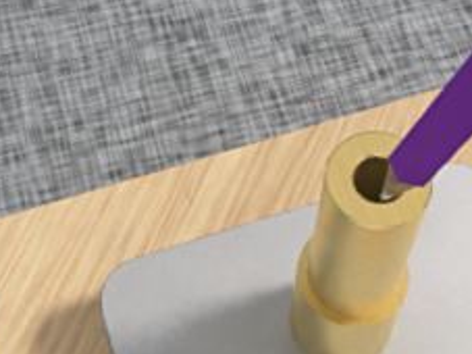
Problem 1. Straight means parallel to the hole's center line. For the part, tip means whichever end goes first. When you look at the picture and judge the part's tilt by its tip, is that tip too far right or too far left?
The tip is too far left.
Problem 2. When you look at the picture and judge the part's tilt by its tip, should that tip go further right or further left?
The tip should go further right.
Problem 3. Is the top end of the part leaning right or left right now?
Right
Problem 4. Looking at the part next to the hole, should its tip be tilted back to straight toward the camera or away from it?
Its tip should be tilted back toward the camera.
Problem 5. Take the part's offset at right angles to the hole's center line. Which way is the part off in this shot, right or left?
It's off to the right.
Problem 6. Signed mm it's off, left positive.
-2 mm
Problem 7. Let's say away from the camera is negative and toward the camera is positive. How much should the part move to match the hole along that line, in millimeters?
-6 mm
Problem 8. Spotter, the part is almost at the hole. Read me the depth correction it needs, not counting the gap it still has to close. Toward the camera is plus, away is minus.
-6 mm
